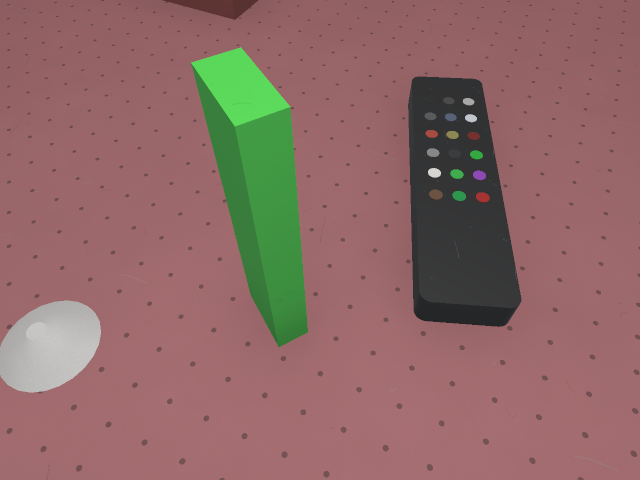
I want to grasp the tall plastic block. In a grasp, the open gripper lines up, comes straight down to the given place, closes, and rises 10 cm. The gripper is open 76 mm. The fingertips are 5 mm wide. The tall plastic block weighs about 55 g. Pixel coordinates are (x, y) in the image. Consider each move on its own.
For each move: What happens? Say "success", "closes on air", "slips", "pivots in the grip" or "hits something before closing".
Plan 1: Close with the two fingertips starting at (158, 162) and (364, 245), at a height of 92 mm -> slips
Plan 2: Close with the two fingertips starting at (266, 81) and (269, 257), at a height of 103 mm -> slips
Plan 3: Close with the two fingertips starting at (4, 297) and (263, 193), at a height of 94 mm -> hits something before closing
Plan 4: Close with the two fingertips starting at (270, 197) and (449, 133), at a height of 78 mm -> hits something before closing
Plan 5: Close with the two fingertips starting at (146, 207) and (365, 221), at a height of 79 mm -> success
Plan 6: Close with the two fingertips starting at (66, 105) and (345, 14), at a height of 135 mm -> closes on air
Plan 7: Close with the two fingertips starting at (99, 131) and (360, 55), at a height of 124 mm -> success
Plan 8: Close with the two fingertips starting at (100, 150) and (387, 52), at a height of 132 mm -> closes on air
